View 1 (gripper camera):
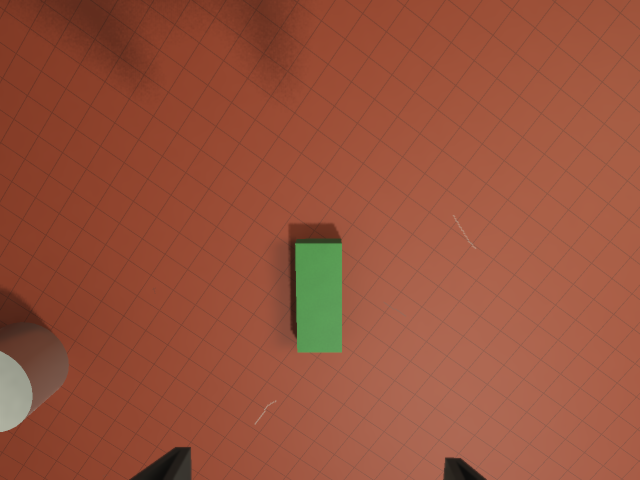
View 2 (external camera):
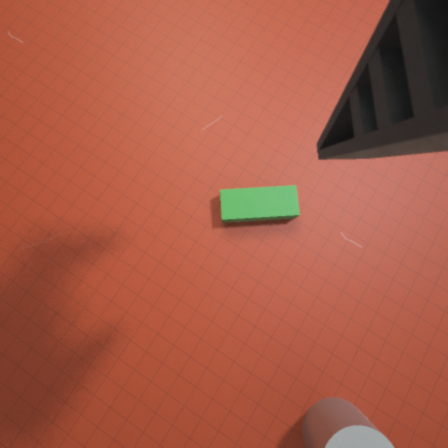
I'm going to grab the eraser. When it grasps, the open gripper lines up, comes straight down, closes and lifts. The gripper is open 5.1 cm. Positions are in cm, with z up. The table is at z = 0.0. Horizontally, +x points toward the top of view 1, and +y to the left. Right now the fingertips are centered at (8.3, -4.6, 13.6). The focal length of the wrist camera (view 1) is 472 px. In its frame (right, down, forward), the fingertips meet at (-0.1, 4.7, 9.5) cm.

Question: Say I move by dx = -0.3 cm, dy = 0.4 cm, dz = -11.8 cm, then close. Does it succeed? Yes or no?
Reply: No
